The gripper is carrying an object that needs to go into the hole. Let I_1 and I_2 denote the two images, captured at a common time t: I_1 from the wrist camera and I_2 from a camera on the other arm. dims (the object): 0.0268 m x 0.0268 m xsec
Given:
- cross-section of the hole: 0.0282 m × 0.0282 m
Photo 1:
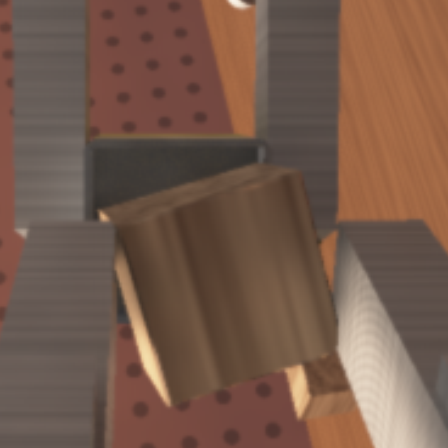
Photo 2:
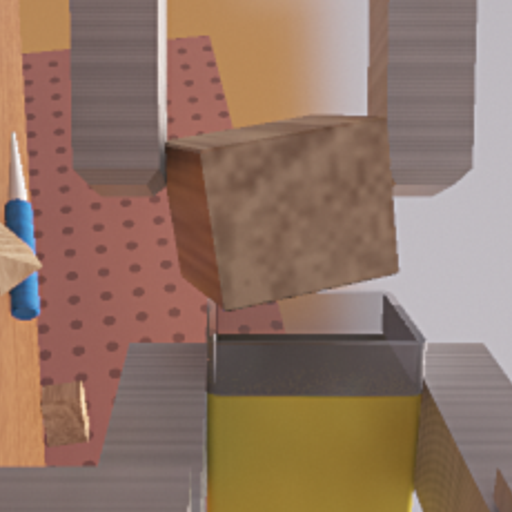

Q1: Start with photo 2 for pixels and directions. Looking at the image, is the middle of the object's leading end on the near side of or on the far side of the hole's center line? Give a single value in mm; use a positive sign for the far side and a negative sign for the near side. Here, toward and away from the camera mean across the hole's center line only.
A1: 4

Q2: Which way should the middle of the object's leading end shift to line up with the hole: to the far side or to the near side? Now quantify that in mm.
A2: near side, 4 mm

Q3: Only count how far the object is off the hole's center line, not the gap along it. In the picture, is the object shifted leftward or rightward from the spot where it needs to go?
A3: It's shifted leftward.

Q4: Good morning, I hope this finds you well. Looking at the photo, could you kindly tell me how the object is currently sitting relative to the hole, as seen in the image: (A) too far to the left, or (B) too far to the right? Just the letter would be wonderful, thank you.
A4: A

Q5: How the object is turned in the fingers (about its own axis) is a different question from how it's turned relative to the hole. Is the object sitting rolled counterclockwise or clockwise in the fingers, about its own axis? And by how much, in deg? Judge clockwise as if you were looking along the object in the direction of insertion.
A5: counterclockwise, 16 deg

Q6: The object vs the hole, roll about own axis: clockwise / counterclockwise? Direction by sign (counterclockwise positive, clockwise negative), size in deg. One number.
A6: 16

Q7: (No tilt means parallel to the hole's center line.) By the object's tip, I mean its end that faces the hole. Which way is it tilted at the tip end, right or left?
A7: right

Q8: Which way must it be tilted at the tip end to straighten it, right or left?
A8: left

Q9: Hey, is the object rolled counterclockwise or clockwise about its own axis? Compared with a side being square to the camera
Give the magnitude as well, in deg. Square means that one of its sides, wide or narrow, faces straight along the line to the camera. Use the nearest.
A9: counterclockwise, 18 deg
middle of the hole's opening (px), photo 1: (177, 232)
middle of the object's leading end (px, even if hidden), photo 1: (200, 265)
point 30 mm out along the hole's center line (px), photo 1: (186, 260)
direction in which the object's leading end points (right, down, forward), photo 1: [-0.16, -0.14, 0.98]
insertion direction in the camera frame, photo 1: [-0.01, -0.14, 0.99]
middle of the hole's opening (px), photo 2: (307, 314)
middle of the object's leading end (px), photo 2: (283, 276)
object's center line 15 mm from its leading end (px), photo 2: (270, 180)
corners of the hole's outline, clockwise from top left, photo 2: (216, 292), (383, 292), (418, 341), (215, 341)
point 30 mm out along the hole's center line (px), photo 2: (314, 109)
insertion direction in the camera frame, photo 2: [0.00, 0.93, 0.36]
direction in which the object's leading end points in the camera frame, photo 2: [0.15, 0.92, 0.35]
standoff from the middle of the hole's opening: 5 mm
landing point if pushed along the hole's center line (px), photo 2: (282, 306)
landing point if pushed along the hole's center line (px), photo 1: (198, 260)

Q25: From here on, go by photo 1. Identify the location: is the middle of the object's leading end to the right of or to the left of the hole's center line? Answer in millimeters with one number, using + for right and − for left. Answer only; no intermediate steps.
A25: 4

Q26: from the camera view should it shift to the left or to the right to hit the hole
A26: to the left

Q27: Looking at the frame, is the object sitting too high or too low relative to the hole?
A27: Too low

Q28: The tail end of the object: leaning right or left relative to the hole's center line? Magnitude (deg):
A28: right, 9 deg

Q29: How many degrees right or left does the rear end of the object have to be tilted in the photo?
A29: 9° left.
